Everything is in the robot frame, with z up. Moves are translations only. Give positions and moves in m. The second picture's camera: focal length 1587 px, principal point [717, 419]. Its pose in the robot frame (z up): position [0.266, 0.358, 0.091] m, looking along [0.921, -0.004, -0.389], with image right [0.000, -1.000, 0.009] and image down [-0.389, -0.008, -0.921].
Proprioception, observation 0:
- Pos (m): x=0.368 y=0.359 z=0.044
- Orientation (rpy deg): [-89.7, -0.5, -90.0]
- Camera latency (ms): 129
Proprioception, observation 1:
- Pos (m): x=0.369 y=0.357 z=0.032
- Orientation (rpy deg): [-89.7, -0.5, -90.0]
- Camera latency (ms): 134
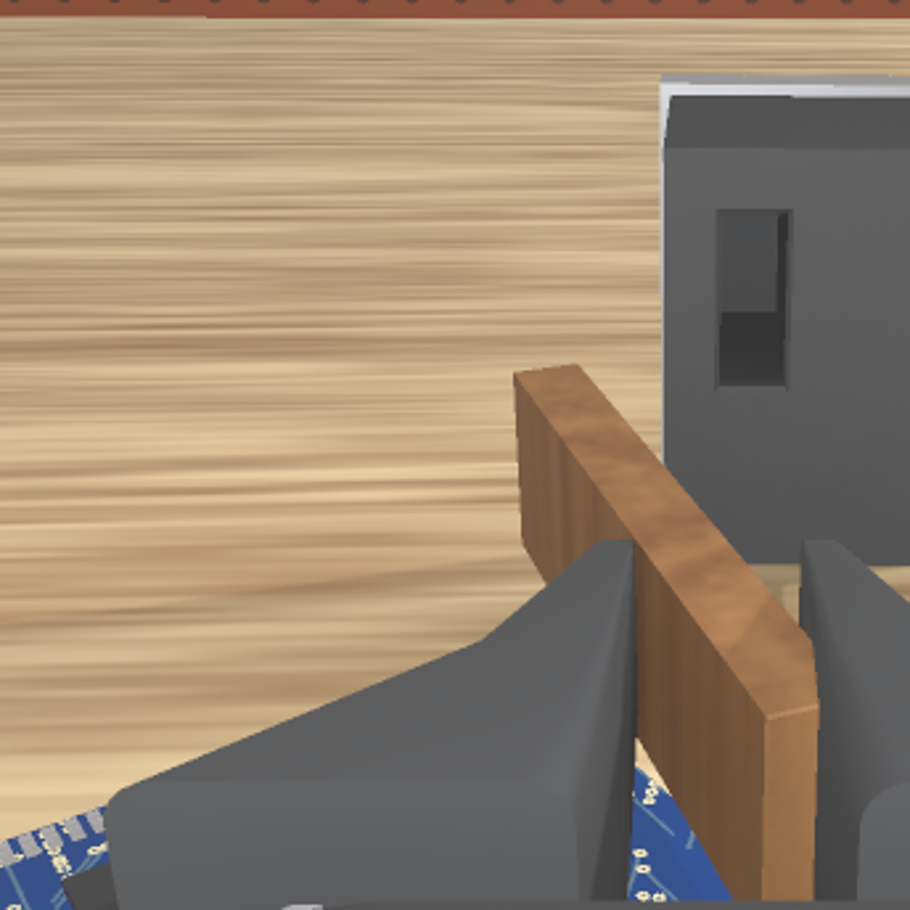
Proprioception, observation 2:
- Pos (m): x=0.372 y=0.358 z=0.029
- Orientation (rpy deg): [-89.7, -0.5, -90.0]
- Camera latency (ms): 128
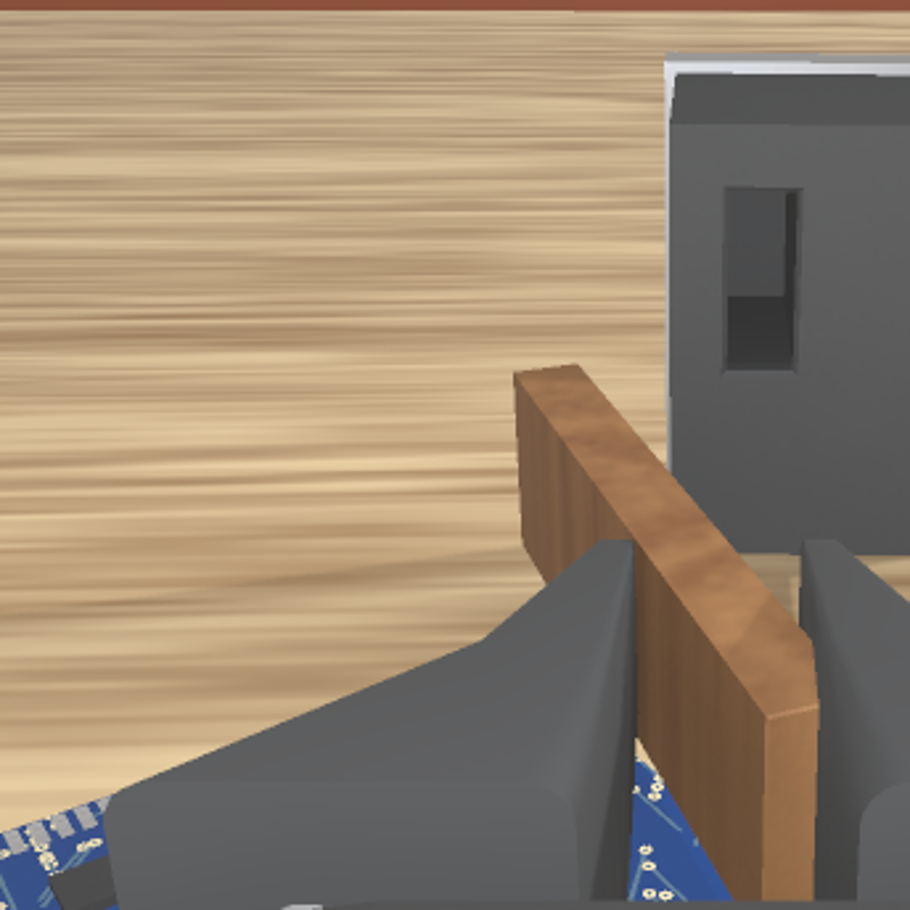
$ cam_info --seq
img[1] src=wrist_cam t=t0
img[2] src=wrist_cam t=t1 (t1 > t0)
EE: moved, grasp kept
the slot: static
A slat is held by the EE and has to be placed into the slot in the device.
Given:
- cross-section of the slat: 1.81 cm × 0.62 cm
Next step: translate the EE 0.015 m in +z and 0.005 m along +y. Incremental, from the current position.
x=0.000 y=0.005 z=0.015
